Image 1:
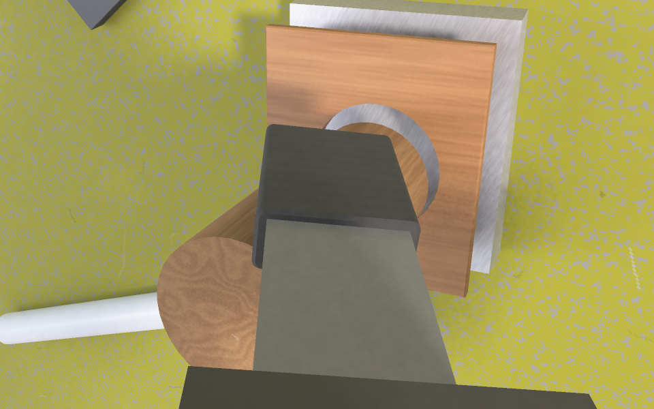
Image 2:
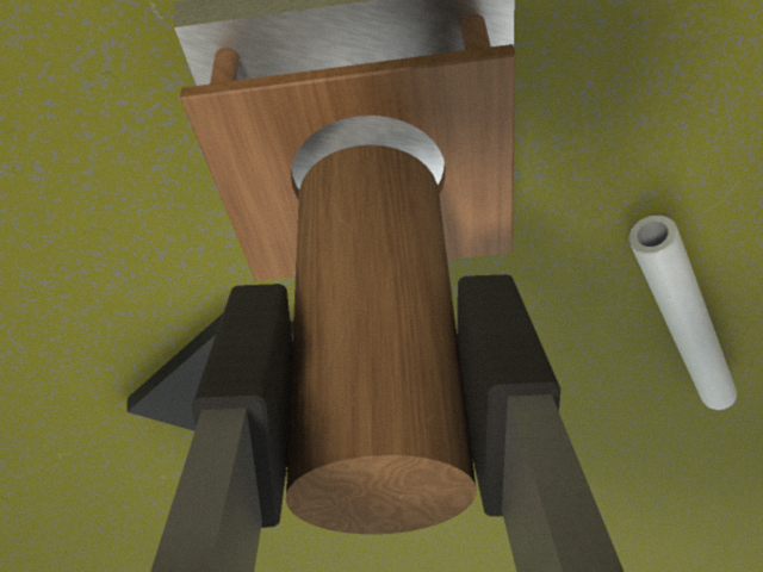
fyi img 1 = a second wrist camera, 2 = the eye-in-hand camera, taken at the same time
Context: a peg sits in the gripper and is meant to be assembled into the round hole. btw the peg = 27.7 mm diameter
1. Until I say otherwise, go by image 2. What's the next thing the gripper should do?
It's lined up and straight, so guide it straight in.
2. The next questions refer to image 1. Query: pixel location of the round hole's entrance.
(374, 168)
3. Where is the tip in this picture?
(369, 180)
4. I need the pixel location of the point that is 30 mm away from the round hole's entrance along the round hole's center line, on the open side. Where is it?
(326, 217)
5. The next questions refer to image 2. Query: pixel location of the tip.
(369, 199)
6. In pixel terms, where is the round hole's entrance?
(368, 178)
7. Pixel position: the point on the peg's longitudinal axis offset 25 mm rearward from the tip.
(373, 298)
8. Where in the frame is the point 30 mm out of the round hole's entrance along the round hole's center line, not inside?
(373, 291)
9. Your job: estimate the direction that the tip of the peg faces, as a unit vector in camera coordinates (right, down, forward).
[-0.04, -0.78, 0.63]
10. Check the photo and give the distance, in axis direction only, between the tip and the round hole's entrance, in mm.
7.6
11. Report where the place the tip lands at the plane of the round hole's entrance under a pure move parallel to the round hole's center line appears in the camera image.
(368, 173)
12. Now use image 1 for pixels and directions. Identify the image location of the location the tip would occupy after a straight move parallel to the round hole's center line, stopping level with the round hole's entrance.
(379, 170)
